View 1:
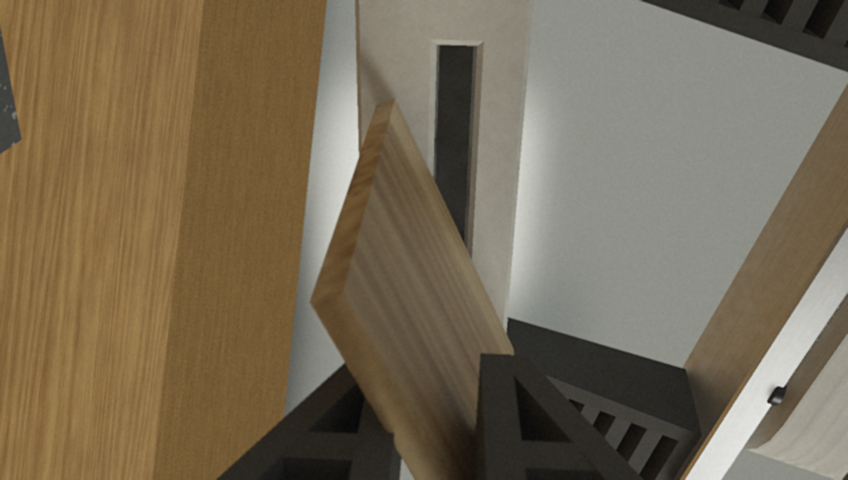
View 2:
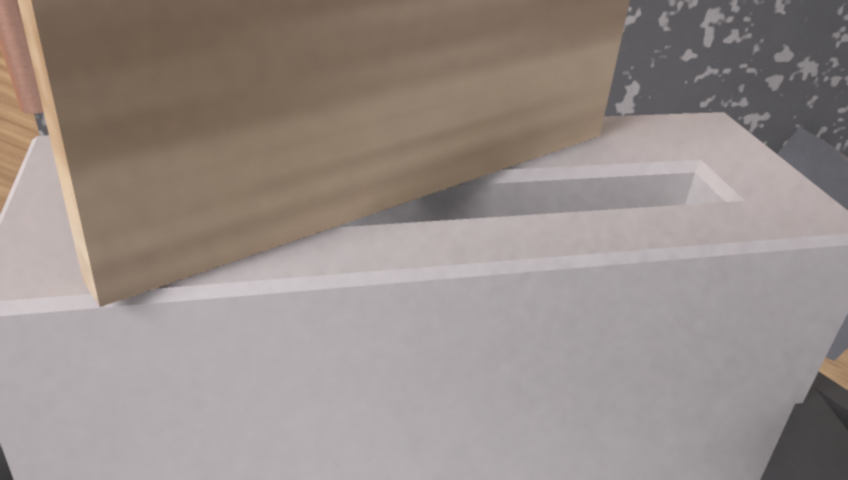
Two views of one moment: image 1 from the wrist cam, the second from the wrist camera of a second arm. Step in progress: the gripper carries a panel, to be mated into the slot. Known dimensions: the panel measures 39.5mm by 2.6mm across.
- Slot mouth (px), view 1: [450, 208]
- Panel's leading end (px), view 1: [449, 235]
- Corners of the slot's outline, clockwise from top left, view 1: [436, 45], [477, 46], [462, 342], [428, 341]
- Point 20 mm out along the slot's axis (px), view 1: [448, 288]
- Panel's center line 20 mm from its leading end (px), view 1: [447, 320]
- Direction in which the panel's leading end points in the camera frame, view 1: [0.04, -0.45, 0.89]
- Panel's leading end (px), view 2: [391, 196]
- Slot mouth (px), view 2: [447, 195]
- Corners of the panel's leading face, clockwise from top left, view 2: [83, 283], [575, 125], [599, 138], [100, 309]
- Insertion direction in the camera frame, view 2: [-0.07, 0.83, 0.56]
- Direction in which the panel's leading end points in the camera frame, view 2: [-0.07, 0.83, 0.56]
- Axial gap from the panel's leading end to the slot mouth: 0.2 mm
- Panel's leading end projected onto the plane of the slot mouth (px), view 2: [391, 198]
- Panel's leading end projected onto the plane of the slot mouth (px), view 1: [449, 235]
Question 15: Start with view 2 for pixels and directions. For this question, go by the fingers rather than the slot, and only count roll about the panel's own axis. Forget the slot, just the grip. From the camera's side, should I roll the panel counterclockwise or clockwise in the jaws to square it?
clockwise
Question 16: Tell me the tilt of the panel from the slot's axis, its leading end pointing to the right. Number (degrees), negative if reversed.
0
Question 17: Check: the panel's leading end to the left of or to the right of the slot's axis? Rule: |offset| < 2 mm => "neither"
Left
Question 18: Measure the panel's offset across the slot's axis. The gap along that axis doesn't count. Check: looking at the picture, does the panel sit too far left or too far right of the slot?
Too far left
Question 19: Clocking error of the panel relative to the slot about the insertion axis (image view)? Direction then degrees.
CCW 25 deg
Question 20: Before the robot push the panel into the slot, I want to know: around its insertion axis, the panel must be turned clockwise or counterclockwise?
Clockwise
